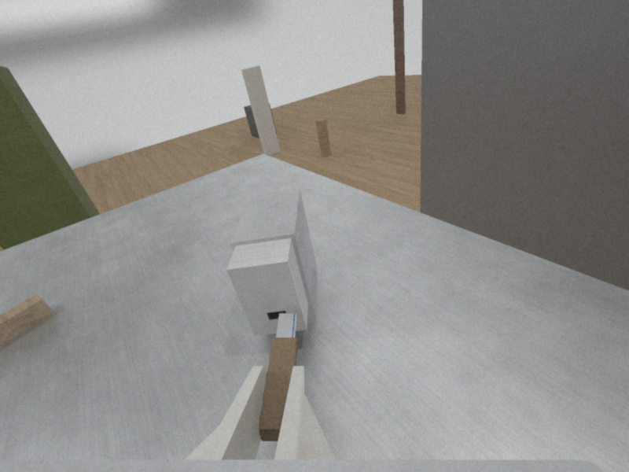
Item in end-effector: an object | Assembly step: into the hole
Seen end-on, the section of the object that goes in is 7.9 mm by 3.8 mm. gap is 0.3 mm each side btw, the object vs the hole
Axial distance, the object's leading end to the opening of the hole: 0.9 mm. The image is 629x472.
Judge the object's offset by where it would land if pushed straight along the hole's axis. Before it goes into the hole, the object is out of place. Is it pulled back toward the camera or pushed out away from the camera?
Pulled back
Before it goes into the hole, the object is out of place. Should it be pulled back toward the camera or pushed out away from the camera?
Pushed out
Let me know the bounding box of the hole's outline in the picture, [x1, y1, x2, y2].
[267, 311, 287, 319]
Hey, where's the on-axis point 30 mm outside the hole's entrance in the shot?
[268, 373]
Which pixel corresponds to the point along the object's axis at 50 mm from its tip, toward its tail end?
[275, 430]
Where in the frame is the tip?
[288, 316]
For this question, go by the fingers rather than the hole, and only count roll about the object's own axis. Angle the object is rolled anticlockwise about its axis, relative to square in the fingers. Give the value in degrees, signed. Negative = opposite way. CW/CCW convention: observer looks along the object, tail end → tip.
0
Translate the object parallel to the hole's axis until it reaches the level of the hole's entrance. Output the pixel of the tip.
[288, 314]
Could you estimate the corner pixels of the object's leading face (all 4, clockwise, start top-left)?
[279, 313], [296, 313], [296, 319], [279, 319]
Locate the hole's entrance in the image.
[277, 315]
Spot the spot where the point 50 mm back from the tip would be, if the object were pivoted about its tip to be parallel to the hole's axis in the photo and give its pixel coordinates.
[275, 430]
